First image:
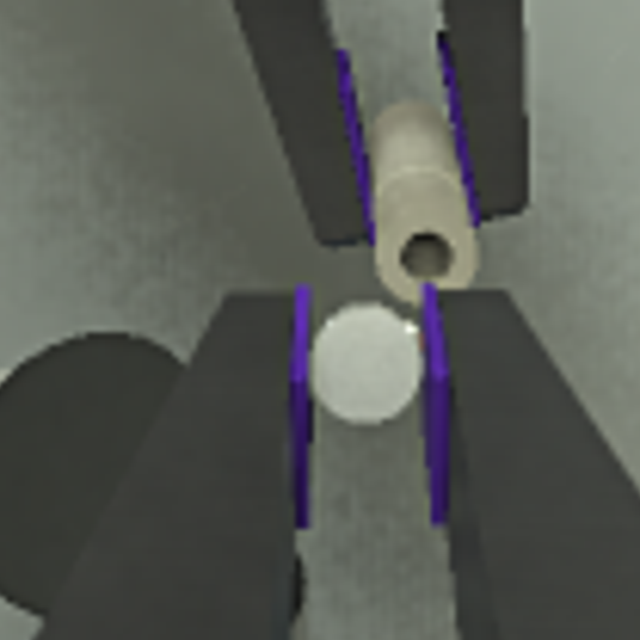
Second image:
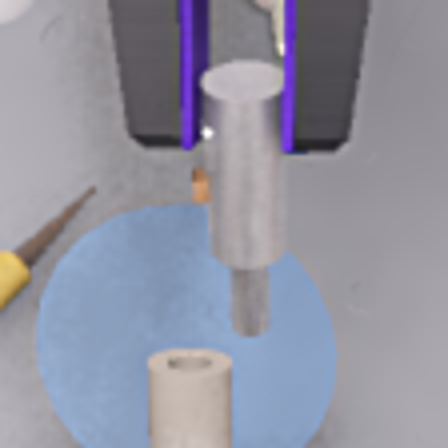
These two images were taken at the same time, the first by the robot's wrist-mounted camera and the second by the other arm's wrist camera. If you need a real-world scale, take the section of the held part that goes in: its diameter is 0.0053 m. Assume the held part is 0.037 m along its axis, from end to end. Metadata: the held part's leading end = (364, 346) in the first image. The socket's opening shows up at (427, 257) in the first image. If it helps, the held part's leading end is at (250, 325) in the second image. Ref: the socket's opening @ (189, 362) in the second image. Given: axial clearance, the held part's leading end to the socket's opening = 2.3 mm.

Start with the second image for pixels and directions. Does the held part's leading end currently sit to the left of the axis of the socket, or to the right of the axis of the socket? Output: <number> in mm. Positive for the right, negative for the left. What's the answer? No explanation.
8.2

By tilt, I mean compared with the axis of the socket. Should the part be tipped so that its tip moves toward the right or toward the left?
Its tip should move toward the left.

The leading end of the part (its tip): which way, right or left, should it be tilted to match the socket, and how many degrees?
Left, 2°

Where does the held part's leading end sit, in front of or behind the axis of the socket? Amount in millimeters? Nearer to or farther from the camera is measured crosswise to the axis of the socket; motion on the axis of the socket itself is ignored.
Behind, 8.3 mm

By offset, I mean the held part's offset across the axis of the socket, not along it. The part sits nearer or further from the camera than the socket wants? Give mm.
Further, 8.3 mm.

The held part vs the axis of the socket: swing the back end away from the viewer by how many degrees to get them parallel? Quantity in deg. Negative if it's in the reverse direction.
20

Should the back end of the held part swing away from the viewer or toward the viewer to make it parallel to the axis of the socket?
Away
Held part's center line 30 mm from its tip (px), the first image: (365, 361)
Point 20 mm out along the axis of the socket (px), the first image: (436, 328)
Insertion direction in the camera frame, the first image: [-0.05, -0.29, 0.96]
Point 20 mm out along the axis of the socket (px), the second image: (188, 213)
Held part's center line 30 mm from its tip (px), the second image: (245, 132)
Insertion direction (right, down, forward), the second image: [0.00, 0.93, 0.38]
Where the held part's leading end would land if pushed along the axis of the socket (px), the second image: (250, 341)
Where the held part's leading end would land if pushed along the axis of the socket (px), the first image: (363, 337)

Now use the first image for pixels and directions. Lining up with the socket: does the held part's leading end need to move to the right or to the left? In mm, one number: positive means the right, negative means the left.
7.7

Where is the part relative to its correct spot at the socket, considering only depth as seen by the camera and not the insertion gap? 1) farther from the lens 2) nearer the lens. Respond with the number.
1

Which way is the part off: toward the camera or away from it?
Away from the camera, 8.7 mm.
